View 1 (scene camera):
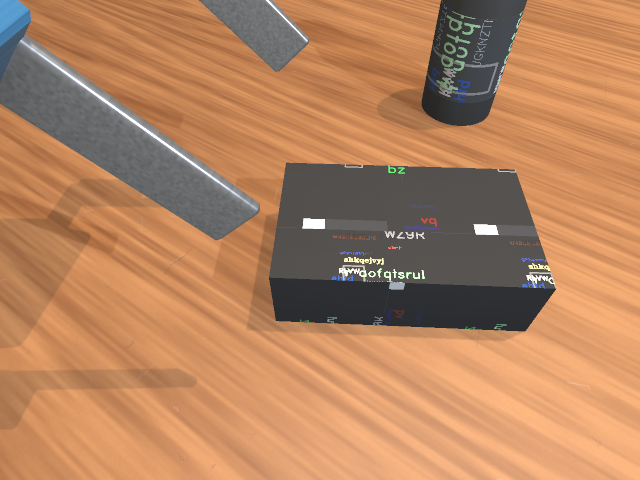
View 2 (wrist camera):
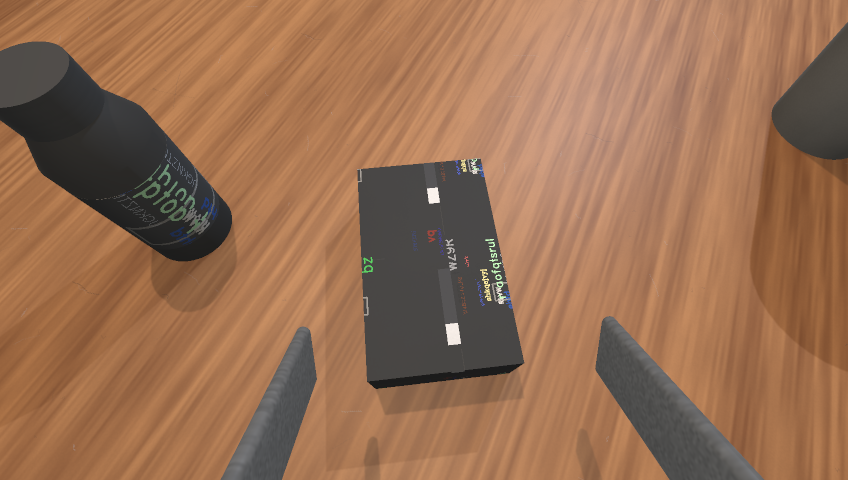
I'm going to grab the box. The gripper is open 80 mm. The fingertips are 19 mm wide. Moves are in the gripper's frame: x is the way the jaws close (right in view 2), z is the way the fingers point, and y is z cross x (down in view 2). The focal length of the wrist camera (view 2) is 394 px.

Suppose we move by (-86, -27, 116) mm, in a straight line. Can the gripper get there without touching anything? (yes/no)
no
